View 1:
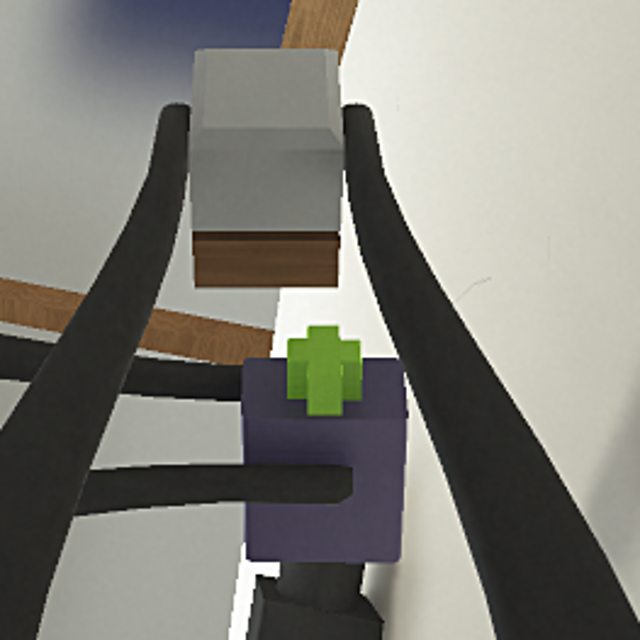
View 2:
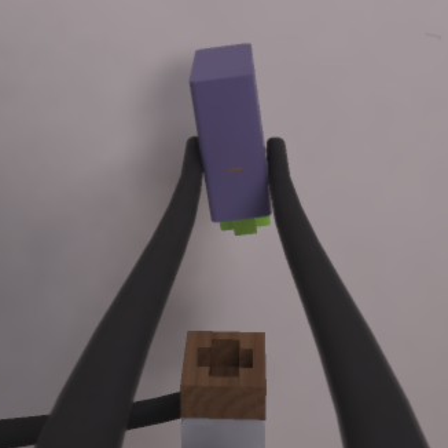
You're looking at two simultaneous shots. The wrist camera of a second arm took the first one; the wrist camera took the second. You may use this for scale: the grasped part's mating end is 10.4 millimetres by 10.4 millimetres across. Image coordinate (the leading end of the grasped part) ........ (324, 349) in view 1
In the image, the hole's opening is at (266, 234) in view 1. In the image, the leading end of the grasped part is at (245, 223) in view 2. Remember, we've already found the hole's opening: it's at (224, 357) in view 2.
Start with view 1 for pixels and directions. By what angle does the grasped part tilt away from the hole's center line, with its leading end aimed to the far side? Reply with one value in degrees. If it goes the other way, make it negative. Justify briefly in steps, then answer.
Leading end at (324, 349)
30 mm back along its center line: (322, 503)
If it were straight, that would be at (319, 478)
The difference has a component of 25.9 px to the near side
At about 6.0 px/mm, that's 25.9 / 6.0 = 4.3 mm
Its back end leans asin(4.3 / 30) = 8° that way, so its leading end points to the far side
So: +8

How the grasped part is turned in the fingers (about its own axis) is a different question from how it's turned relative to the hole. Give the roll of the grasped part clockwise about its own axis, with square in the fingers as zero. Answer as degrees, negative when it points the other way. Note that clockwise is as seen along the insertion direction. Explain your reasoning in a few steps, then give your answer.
Across its leading end, its midline runs from (288, 349) to (359, 350)
Square in the fingers, that would run from (288, 349) to (359, 350)
So it's rolled about 0°
So: 0

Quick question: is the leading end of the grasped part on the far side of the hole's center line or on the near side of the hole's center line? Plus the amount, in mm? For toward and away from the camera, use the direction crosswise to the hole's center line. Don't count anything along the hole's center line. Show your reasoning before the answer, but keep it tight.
View 1: leading end at (324, 349), hole at (266, 234)
View 2: leading end at (245, 223), hole at (224, 357)
Let g be the gap along the axis, d the offset away from view 1's camera, and s the offset to the right in view 1
s ≈ 7.9 mm
In view 1 it looks 15.7 mm out along the axis: 0.69 g - 0.73 d + 0.02 s = 15.7
In view 2 it looks 4.2 mm across the axis (right is positive): 1.0 d = 4.2
Solving: g = 27.0 mm, d = 4.2 mm
So: far side, 4.2 mm

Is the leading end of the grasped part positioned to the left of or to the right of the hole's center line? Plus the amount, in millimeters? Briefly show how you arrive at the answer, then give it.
Leading end at (324, 349), hole at (266, 234)
Gap along the axis ≈ 27.1 mm
Pushed straight in, it lands at (329, 211)
Its miss has a component of 62.8 px right
Scale that way ≈ 7.96 px/mm
Offset = 62.8 / 7.96 = 7.9 mm
So: right, 7.9 mm

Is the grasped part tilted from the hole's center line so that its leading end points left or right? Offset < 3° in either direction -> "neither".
neither
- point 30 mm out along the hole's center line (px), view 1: (266, 387)
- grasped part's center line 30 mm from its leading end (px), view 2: (225, 87)
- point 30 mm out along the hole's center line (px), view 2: (225, 229)
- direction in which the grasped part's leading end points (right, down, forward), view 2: [0.14, 0.95, 0.27]
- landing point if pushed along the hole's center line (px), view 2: (244, 333)
